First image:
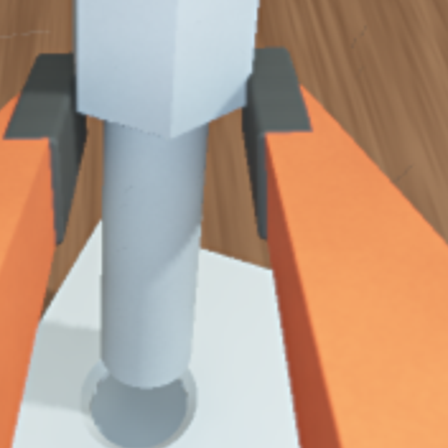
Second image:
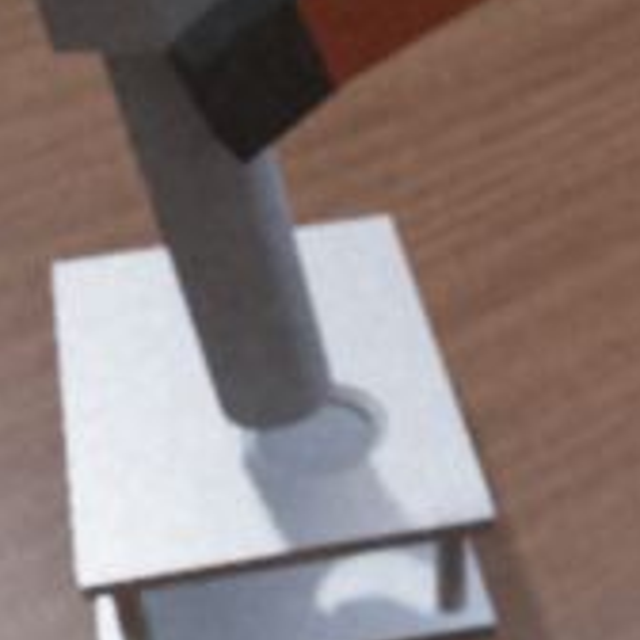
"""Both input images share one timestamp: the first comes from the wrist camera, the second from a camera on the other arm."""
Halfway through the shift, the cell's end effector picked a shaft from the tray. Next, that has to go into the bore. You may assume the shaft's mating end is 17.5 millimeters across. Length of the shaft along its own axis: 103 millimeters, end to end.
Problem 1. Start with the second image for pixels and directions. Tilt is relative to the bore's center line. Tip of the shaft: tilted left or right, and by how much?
Right by 8°

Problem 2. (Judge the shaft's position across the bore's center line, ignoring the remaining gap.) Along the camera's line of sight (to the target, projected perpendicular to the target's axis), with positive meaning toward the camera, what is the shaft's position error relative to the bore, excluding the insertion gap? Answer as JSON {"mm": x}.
{"mm": 1}

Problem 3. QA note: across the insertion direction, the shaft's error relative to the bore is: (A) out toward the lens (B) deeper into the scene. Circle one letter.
A

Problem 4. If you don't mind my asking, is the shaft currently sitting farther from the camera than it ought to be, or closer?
closer

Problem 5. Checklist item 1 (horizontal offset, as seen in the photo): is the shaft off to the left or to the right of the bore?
Left

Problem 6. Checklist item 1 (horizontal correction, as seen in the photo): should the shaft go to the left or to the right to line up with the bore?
Right

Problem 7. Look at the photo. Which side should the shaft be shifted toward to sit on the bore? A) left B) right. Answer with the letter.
B
